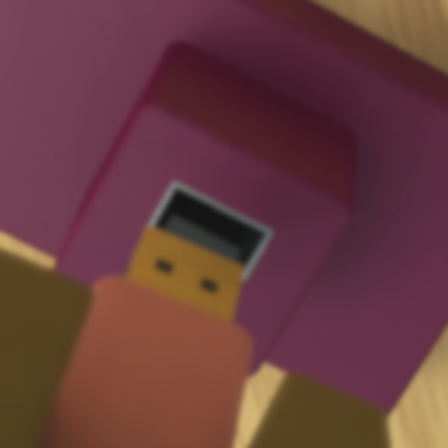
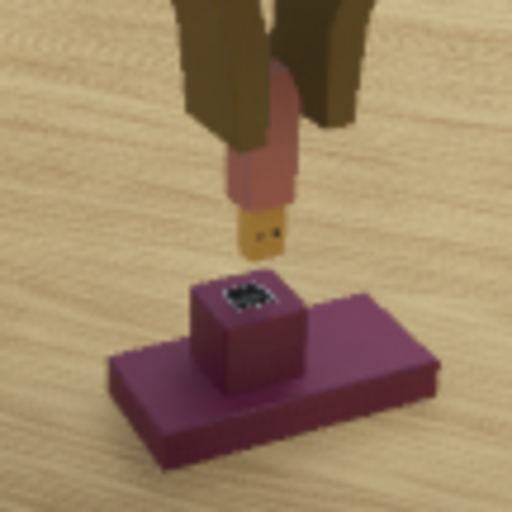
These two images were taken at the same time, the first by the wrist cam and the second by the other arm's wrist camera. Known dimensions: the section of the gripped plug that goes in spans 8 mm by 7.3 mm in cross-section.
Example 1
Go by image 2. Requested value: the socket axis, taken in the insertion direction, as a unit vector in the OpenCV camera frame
[0.02, 0.82, 0.57]
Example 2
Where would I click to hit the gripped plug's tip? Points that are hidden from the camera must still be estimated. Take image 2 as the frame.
(258, 251)
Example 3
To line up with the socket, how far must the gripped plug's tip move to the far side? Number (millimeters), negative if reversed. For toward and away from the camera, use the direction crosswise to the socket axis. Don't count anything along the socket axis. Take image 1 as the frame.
2
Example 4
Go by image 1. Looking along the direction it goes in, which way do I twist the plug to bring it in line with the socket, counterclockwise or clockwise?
Twist it 4° clockwise.
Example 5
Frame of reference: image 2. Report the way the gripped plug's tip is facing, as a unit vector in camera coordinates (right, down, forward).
[0.01, 0.82, 0.57]
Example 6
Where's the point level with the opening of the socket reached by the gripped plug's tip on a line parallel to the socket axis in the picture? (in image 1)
(193, 225)
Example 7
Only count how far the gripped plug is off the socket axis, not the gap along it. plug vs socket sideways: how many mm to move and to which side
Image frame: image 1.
1 mm, right
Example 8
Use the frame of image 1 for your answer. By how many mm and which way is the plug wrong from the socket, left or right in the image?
1 mm left
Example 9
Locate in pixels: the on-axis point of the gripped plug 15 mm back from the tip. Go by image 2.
(260, 185)
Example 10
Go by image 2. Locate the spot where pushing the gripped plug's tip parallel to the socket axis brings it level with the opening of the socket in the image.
(257, 297)
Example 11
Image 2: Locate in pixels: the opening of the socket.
(248, 295)
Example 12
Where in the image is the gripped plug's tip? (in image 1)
(177, 283)
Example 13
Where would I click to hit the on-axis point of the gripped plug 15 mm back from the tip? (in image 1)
(148, 378)
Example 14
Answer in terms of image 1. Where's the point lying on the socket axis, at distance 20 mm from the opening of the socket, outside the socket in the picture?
(169, 363)
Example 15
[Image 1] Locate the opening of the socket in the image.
(200, 247)
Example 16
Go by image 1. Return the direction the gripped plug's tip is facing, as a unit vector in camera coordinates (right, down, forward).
[-0.01, -0.33, 0.94]
